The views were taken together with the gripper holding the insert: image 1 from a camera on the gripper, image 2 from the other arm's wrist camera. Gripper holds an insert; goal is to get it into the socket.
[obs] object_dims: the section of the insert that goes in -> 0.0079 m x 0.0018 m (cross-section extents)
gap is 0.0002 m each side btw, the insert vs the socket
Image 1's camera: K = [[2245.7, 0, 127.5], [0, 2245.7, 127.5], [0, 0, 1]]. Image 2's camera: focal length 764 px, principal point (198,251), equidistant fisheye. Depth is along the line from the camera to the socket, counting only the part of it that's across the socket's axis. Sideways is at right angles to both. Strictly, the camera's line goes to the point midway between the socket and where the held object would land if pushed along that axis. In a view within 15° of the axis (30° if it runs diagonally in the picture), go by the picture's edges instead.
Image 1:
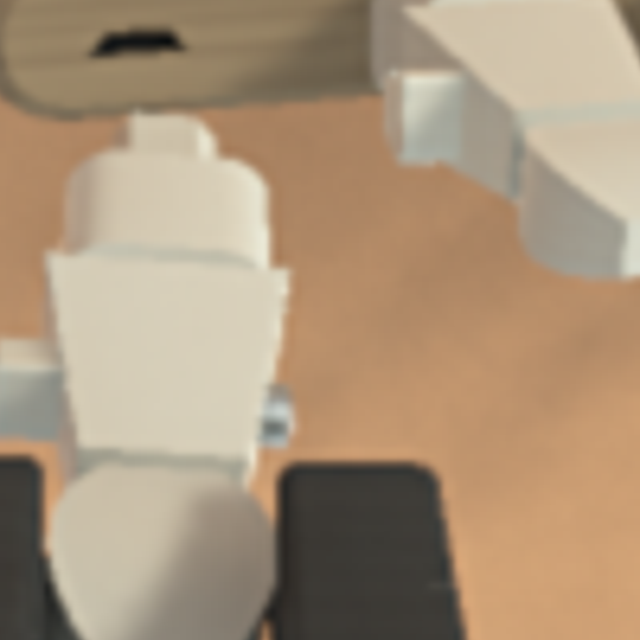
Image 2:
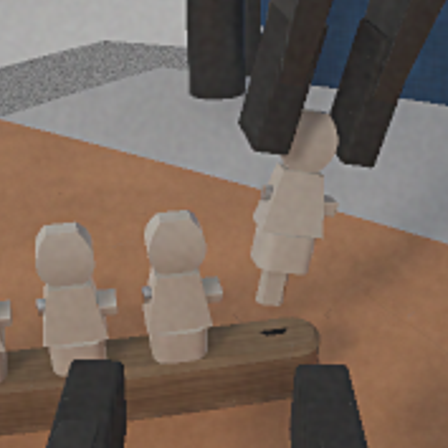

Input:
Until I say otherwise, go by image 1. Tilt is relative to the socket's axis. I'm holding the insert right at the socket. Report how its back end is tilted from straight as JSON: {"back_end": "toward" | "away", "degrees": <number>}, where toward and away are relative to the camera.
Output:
{"back_end": "away", "degrees": 6}

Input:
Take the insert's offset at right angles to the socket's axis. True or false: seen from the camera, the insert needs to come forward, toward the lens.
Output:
True

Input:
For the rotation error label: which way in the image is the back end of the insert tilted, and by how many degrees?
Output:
Left, 18°

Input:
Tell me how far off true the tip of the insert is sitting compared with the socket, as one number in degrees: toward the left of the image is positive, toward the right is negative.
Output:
-18°
